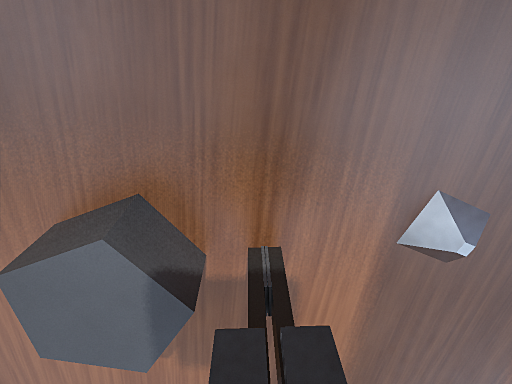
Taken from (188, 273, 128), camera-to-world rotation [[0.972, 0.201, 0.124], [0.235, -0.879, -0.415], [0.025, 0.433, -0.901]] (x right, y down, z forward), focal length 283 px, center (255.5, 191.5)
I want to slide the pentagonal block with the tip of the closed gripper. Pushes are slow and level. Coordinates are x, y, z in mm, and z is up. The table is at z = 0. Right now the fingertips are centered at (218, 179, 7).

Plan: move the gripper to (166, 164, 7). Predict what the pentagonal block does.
It slides along with almost no turn.

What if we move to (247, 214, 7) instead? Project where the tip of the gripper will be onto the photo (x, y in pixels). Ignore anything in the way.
(337, 214)

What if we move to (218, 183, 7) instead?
(266, 253)

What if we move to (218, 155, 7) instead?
(254, 291)
